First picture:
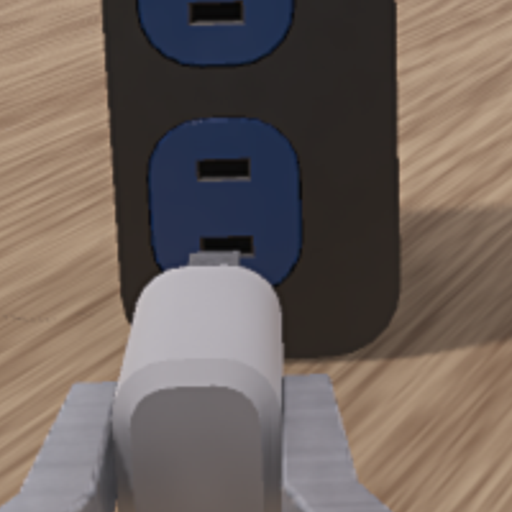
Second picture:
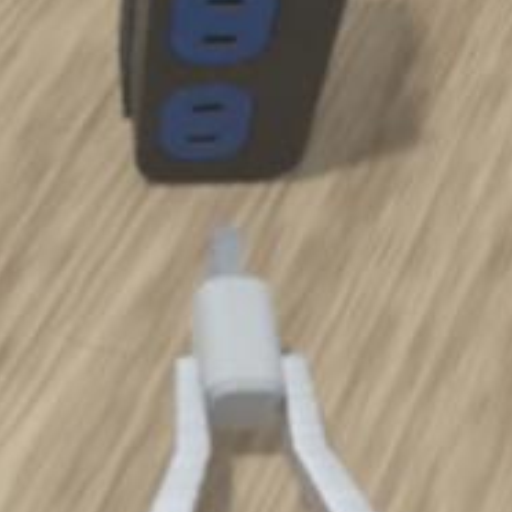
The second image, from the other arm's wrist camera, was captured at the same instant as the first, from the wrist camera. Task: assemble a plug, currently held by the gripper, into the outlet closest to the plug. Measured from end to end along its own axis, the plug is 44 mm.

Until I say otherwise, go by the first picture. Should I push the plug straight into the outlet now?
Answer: Yes. It's lined up and straight, so slide it straight in.
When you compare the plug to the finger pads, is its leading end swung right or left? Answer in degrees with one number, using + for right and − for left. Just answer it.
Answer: 0
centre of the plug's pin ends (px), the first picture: (217, 301)
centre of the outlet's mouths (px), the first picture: (225, 208)
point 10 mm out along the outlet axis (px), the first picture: (222, 231)
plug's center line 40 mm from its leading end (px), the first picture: (200, 459)
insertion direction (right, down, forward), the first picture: [-0.02, -0.24, 0.97]
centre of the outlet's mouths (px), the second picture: (205, 125)
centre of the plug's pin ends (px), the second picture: (221, 243)
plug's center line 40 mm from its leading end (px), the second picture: (240, 395)
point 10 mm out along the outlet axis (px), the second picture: (209, 156)
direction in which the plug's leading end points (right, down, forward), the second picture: [-0.02, -0.84, 0.54]
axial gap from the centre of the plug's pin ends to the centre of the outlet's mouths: 35.5 mm
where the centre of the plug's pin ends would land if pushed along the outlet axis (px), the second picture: (206, 125)
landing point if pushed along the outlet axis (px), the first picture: (227, 208)
